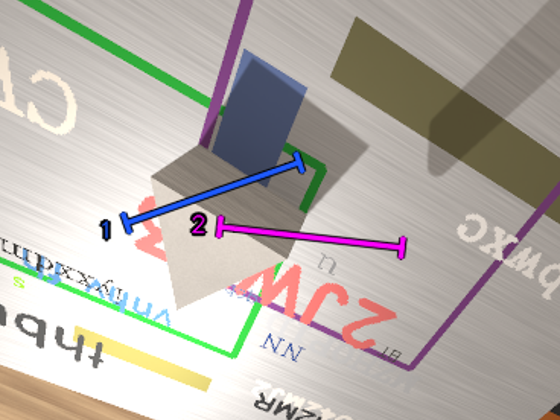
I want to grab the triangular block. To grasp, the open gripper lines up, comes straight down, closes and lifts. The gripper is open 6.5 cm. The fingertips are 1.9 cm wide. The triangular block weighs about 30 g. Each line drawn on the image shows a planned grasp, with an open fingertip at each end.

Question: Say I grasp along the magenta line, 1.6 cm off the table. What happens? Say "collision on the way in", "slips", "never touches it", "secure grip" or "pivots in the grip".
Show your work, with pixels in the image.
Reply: Open fingertips: (219, 226) and (402, 247)
Way in: a finger hits the triangular block at (193, 235).
Answer: collision on the way in
